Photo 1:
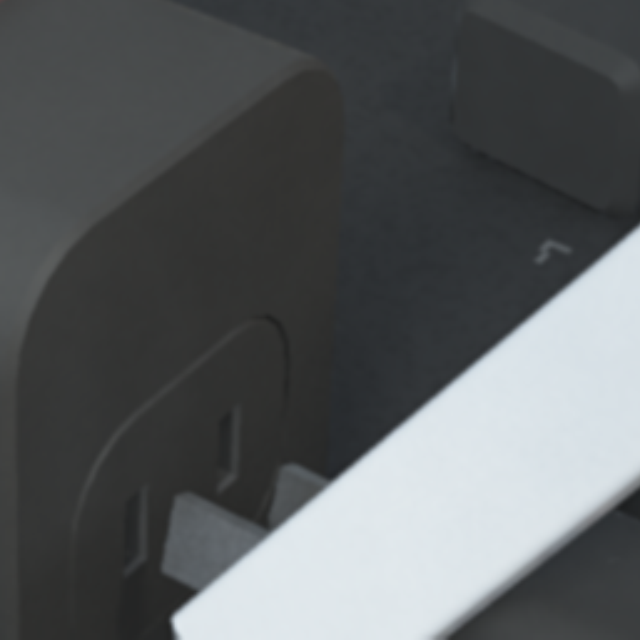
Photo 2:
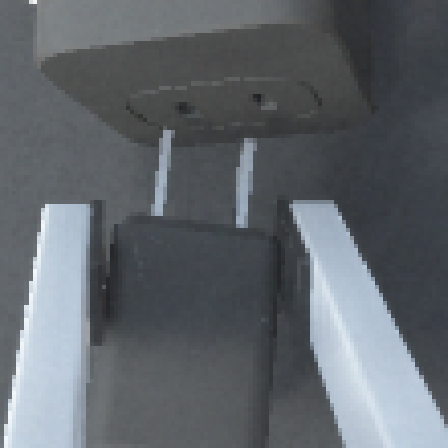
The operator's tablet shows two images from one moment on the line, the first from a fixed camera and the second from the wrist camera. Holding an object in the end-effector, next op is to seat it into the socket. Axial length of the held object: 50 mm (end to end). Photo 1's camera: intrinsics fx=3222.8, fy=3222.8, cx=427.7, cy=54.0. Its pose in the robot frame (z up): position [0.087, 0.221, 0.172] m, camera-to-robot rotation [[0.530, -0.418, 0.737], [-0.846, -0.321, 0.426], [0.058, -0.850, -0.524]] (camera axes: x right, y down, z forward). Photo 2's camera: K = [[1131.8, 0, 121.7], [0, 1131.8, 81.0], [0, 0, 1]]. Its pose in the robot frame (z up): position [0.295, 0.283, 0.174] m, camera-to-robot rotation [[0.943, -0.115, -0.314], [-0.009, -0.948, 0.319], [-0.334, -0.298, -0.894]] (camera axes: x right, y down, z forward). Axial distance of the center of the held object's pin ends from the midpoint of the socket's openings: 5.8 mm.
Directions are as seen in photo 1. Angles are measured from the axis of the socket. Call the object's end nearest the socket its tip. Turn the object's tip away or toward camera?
toward
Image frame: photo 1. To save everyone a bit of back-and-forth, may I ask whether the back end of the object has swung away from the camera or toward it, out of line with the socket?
Toward
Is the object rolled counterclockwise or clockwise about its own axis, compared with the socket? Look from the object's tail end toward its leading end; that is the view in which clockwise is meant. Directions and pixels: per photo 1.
Clockwise
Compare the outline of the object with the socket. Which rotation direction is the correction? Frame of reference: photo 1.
Counterclockwise
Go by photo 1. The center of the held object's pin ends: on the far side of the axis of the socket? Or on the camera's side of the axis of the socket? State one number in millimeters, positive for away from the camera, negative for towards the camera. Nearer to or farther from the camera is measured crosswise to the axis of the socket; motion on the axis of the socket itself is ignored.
-3
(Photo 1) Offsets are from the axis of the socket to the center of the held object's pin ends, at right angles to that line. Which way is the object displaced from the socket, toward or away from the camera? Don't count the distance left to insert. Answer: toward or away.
toward
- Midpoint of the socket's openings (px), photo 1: [183, 489]
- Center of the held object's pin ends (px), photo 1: [225, 514]
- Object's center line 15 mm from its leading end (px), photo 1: [372, 587]
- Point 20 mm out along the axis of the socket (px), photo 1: [393, 586]
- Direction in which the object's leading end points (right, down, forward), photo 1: [-0.78, -0.29, 0.55]
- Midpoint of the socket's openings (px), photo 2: [224, 105]
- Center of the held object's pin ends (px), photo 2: [207, 138]
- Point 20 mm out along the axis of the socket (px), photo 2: [229, 229]
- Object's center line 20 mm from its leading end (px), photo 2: [193, 263]
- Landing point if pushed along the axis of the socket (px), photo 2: [206, 103]
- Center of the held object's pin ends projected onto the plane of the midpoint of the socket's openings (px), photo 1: [165, 487]
